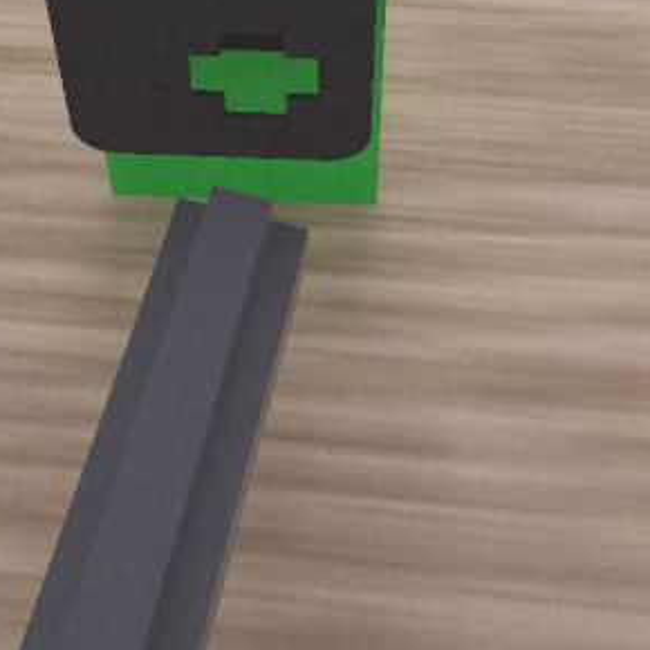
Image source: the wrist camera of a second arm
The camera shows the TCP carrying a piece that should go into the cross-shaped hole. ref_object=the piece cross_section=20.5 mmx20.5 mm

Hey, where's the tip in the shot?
[243, 229]
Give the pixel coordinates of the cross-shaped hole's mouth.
[253, 82]
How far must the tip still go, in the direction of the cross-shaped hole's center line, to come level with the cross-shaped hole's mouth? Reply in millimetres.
26 mm
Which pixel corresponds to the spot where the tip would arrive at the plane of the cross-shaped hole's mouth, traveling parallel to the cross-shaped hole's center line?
[254, 94]
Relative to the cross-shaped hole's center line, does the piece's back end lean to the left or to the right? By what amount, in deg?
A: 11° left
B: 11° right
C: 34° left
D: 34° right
A
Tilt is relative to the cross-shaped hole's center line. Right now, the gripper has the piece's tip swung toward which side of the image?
Right
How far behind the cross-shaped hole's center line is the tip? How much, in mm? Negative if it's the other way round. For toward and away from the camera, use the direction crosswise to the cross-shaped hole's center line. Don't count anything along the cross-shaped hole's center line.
+3
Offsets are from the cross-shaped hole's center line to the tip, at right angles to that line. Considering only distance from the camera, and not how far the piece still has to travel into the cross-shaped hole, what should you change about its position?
Move it closer to the camera
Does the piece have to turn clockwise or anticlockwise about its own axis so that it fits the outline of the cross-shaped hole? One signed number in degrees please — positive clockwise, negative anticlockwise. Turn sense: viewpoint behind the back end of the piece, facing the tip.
-2
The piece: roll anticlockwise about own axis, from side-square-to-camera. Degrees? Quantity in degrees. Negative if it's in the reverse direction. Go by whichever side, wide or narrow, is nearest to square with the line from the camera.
+9
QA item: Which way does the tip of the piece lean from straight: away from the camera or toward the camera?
The tip leans 3° toward the camera.
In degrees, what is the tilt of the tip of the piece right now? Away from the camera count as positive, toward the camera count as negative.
-3°
